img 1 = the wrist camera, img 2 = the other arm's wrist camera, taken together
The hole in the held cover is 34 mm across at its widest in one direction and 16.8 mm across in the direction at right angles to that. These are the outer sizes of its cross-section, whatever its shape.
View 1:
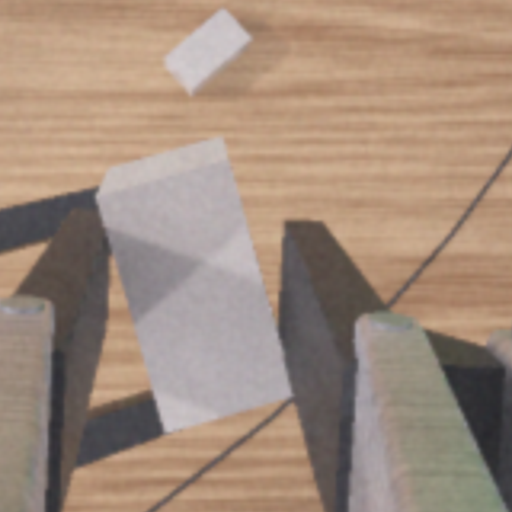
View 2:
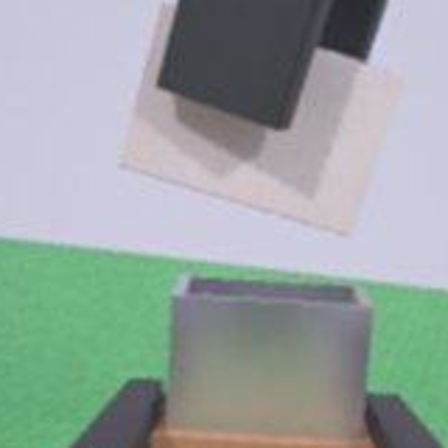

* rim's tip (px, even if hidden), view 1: x=204, y=289
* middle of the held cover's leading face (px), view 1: x=195, y=254
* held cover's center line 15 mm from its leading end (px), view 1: x=196, y=278
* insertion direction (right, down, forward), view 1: [-0.03, 0.18, 0.98]
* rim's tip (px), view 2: x=272, y=290
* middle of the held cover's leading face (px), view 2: x=237, y=189
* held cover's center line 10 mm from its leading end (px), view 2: x=255, y=131
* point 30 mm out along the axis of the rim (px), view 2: x=284, y=110
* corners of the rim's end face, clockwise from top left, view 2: x=180, y=274, x=363, y=285, x=373, y=307, x=171, y=294
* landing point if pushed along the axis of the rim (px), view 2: x=231, y=287
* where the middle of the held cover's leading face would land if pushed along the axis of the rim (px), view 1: x=194, y=254
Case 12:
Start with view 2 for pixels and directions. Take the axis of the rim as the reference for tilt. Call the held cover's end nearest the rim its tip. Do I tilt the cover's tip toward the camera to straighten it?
Yes.
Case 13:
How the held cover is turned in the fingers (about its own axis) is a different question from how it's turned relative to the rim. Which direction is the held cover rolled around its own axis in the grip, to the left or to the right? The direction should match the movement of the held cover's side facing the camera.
right
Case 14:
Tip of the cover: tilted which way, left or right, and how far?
14° to the left
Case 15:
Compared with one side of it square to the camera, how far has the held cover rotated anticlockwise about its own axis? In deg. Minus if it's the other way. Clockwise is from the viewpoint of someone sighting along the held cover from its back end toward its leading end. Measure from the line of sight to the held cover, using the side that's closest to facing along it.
1
